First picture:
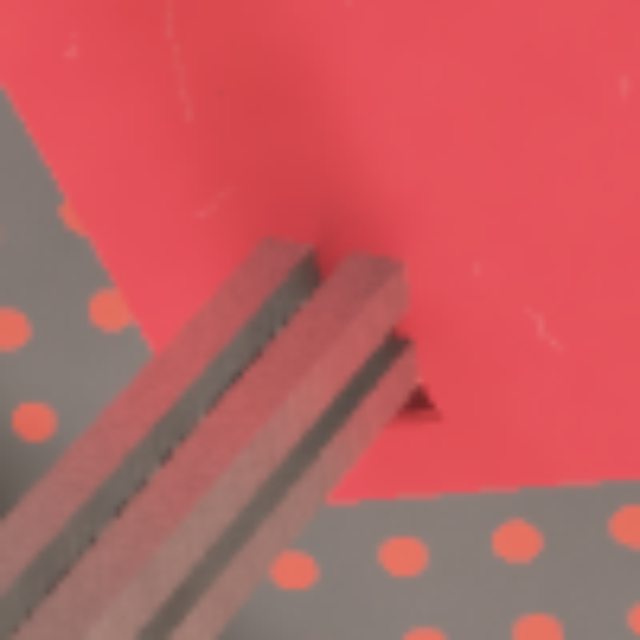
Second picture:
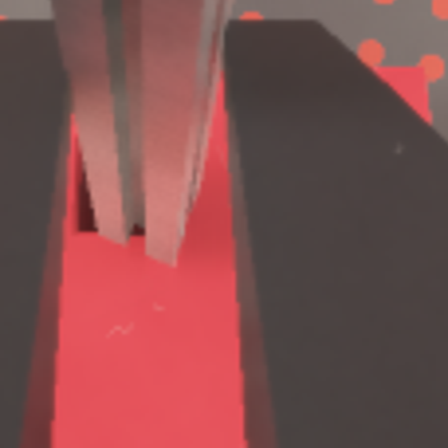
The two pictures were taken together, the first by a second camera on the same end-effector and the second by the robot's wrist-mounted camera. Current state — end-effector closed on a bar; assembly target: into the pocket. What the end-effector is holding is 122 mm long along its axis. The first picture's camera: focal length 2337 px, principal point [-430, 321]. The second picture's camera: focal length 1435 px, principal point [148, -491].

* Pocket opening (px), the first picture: [333, 360]
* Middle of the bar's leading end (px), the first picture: [342, 309]
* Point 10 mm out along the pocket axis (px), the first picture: [262, 444]
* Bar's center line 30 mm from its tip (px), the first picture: [108, 580]
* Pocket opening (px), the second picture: [119, 185]
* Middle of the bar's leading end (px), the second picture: [150, 209]
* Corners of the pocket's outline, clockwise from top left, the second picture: [80, 141], [160, 141], [160, 230], [78, 230]
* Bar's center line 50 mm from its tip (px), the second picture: [150, 131]
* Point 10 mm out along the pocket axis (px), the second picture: [118, 171]
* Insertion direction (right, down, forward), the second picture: [0.00, 0.56, 0.83]
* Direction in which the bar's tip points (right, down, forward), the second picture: [0.00, 0.56, 0.83]
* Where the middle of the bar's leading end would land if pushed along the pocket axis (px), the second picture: [150, 209]
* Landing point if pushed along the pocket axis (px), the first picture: [343, 308]
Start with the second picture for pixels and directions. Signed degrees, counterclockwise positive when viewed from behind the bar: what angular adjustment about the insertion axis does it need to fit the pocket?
+21
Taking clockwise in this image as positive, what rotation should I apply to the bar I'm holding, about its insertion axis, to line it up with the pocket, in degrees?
-21°
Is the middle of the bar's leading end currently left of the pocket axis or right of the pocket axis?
Right
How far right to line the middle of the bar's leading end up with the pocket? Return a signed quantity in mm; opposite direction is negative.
-3.9
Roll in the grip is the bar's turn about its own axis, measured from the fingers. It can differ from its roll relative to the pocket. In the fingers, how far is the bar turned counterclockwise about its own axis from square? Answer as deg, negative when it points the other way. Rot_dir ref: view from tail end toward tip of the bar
-21
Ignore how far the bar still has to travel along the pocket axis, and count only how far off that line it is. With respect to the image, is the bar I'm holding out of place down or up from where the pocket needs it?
down
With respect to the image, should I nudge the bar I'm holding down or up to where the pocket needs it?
up
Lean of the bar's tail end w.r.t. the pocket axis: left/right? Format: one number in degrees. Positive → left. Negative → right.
0
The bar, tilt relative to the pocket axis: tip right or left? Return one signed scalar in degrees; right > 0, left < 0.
0
